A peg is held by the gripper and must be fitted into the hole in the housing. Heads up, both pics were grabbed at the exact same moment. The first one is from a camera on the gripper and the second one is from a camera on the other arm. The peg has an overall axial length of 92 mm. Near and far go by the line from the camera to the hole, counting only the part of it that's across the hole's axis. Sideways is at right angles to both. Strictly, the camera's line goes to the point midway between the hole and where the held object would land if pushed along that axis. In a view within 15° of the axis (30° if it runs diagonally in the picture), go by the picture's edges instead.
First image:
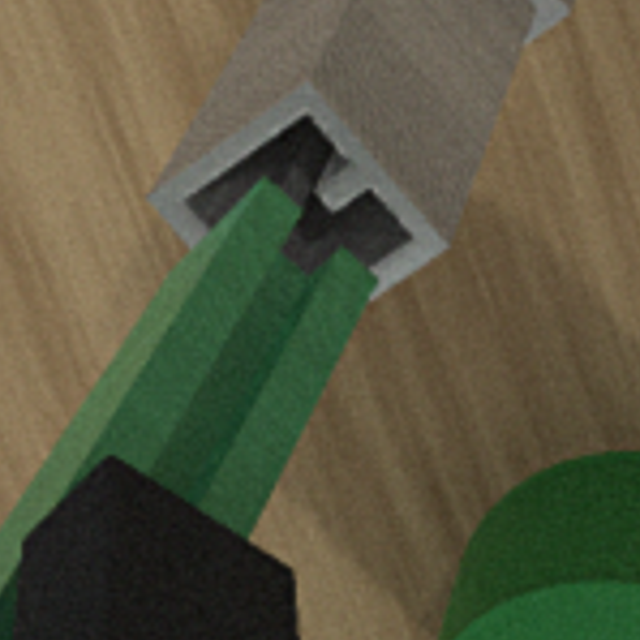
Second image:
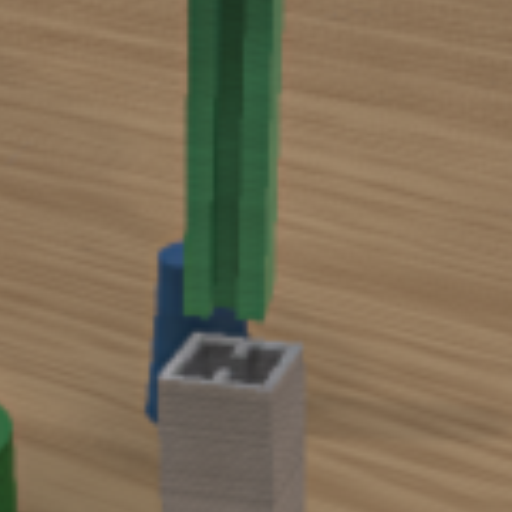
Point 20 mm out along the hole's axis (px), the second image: (228, 219)
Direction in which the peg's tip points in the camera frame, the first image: [0.25, -0.36, 0.90]
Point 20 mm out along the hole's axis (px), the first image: (232, 356)
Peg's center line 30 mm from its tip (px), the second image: (234, 84)

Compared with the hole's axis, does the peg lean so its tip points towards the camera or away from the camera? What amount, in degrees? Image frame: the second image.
Away, 0.8 degrees
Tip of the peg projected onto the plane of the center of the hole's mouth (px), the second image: (230, 361)
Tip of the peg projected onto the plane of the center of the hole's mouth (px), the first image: (298, 222)
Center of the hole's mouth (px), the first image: (296, 222)
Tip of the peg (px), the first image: (273, 276)
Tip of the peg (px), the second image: (229, 302)
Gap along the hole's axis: 8.4 mm

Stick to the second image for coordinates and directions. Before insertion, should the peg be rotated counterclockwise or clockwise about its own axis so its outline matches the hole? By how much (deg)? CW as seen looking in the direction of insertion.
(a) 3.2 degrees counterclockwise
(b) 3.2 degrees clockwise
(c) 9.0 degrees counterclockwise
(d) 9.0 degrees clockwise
d

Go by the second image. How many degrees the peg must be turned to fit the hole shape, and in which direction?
9.0° clockwise

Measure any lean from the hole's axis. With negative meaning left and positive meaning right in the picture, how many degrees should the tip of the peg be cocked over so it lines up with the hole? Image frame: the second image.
2.4°

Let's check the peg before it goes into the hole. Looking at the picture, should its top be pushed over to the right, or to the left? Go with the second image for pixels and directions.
Left
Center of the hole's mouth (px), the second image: (231, 361)
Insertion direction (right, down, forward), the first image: [0.22, -0.39, 0.89]
